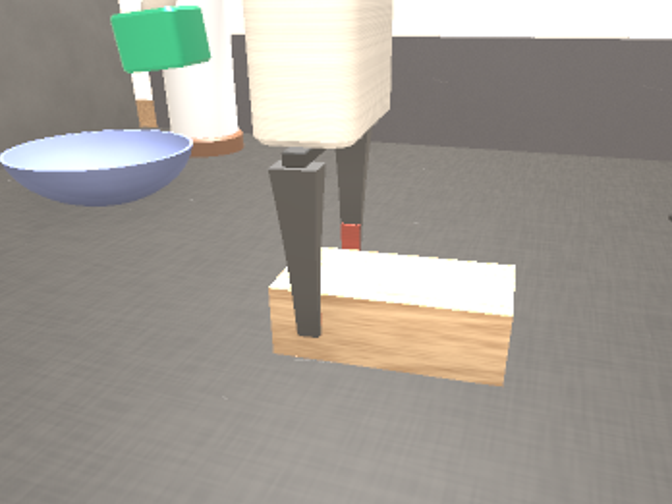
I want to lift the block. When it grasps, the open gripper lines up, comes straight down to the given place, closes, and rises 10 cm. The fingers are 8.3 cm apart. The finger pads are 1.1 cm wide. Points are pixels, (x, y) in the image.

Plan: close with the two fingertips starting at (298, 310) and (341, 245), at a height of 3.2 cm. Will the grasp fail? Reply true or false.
false
